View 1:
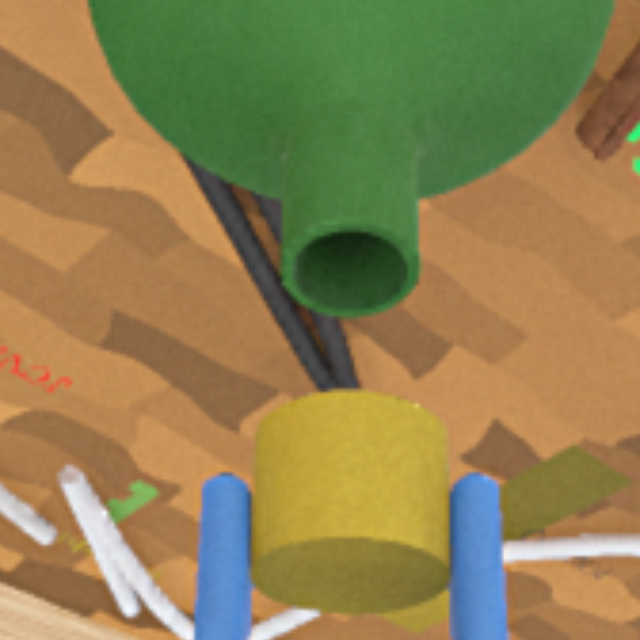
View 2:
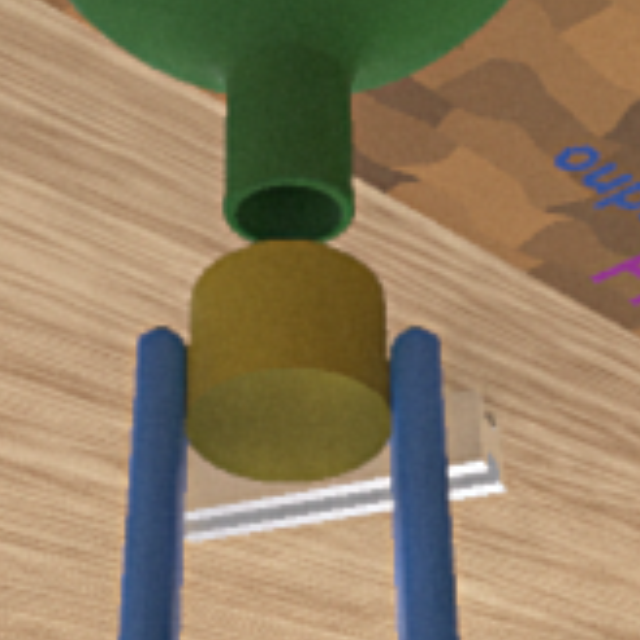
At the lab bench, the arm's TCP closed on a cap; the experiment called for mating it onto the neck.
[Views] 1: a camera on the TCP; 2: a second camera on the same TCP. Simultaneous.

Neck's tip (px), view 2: (288, 216)
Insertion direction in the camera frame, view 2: [0.00, -0.88, 0.48]
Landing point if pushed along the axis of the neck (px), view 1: (351, 322)
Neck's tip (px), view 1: (350, 272)
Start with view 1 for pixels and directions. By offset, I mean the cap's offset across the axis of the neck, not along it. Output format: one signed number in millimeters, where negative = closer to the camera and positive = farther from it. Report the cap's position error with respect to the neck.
7
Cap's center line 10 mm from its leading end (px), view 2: (288, 392)
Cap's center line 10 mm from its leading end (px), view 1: (350, 537)
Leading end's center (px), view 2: (287, 301)
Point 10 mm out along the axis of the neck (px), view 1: (350, 355)
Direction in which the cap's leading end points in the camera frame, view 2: [-0.01, -0.80, 0.60]
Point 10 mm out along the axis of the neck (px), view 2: (289, 303)
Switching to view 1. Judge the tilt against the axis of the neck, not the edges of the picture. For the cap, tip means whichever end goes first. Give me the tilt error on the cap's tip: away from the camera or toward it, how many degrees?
Toward the camera, 9°
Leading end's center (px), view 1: (351, 437)
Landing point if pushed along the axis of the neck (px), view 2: (287, 175)
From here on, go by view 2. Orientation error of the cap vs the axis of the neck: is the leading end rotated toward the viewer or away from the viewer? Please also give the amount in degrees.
Away, 9°
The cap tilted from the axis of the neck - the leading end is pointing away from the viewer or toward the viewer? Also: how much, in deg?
Away, 9°
